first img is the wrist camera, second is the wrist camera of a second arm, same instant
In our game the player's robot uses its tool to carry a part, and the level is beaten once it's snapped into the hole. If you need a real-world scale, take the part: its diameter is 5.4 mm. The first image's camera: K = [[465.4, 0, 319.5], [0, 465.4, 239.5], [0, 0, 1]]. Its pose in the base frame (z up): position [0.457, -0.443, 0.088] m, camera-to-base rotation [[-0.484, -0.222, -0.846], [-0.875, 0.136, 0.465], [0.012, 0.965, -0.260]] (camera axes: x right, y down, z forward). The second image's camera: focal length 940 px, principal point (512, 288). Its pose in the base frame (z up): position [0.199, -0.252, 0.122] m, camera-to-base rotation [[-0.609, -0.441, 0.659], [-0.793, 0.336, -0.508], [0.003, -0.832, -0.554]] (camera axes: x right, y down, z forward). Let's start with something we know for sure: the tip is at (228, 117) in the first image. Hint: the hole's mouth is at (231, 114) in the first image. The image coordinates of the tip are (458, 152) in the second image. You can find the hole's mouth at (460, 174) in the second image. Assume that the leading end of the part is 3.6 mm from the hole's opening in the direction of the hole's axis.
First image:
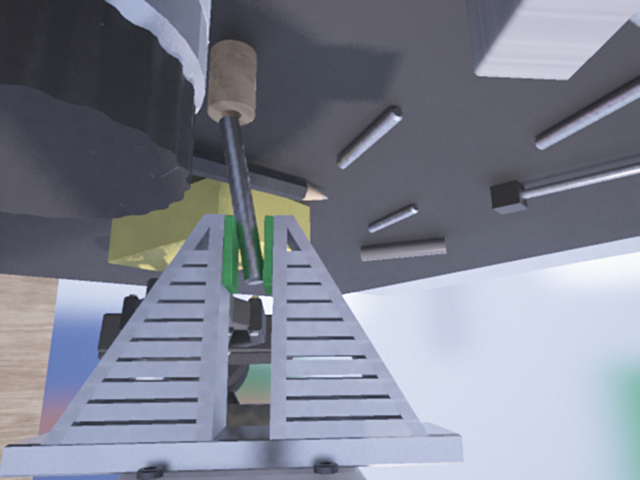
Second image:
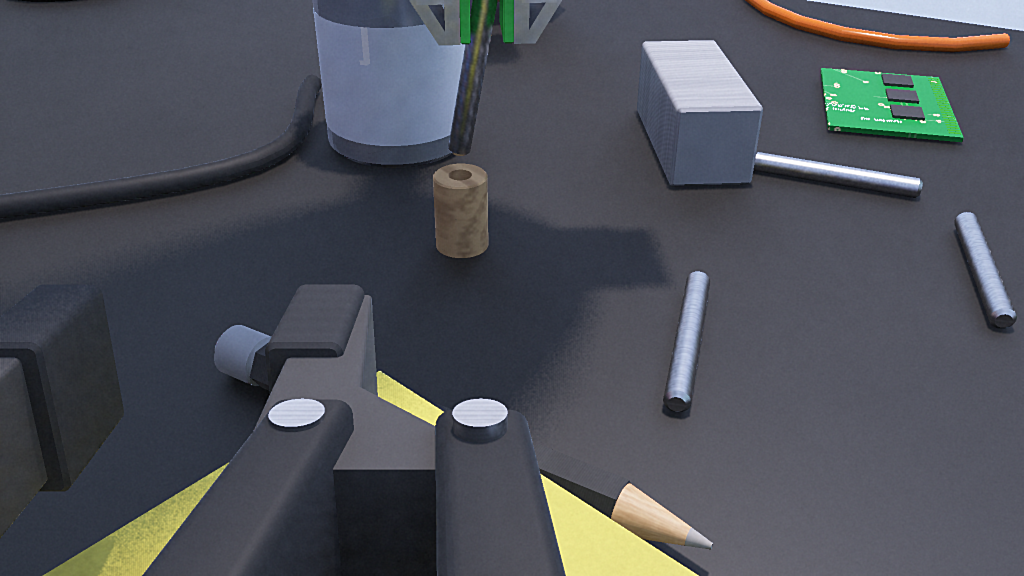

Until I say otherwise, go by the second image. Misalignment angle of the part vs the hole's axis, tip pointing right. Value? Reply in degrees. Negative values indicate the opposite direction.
-11
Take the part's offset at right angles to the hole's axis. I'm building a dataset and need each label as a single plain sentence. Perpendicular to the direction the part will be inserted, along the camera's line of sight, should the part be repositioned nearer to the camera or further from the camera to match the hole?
It should be repositioned nearer to the camera.
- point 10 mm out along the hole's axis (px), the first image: (230, 147)
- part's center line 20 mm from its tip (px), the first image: (239, 186)
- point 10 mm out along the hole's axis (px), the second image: (459, 136)
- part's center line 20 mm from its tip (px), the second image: (472, 74)
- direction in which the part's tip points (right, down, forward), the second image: [-0.19, 0.83, 0.53]
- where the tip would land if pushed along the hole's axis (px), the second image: (459, 166)
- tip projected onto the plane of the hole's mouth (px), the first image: (228, 105)
